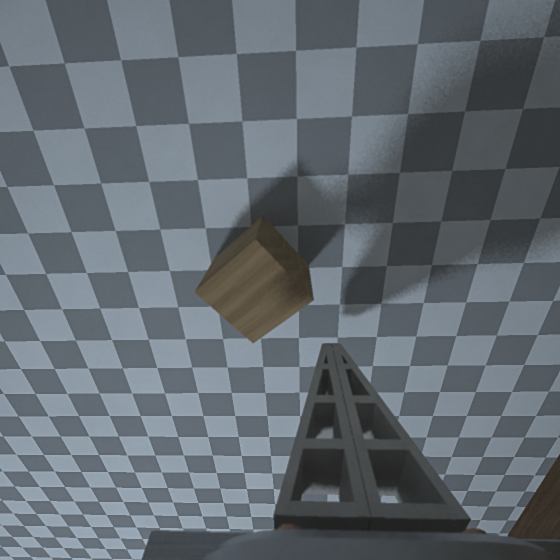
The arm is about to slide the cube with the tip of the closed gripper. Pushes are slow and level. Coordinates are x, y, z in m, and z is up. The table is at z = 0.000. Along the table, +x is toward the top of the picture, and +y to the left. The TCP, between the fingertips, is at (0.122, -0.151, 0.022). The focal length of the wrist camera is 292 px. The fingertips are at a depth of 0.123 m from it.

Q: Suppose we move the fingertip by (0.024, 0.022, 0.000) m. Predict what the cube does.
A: It slides along with almost no turn.

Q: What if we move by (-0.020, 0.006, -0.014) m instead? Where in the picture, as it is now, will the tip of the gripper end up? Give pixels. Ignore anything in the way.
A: (310, 369)

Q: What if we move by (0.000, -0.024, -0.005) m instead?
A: (383, 349)

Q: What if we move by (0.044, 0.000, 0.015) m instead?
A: (348, 278)
